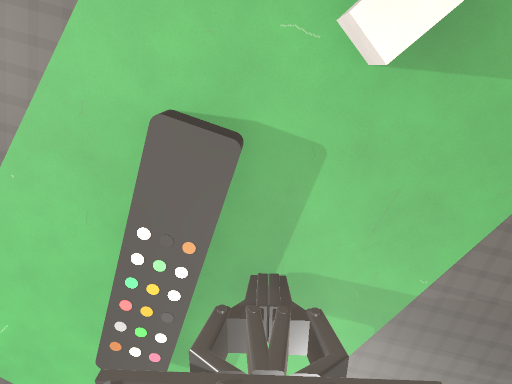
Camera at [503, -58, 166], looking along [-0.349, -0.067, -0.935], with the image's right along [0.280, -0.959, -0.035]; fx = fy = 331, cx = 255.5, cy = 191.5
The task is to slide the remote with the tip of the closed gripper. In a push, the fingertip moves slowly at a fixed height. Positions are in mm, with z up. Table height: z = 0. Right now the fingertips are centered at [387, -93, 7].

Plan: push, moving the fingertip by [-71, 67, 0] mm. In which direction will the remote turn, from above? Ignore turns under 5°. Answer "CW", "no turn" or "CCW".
CW

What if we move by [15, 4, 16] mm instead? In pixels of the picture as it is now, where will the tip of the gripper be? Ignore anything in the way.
[268, 284]
